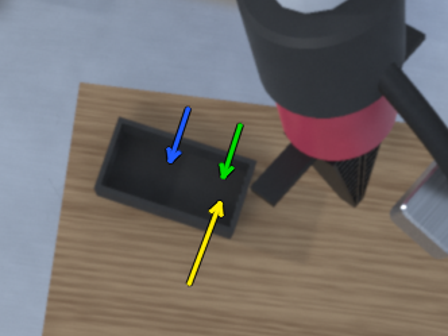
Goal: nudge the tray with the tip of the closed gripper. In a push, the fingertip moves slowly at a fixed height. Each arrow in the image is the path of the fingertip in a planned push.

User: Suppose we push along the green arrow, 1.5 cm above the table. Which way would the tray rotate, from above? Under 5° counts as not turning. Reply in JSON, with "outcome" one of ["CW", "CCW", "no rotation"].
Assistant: {"outcome": "CW"}
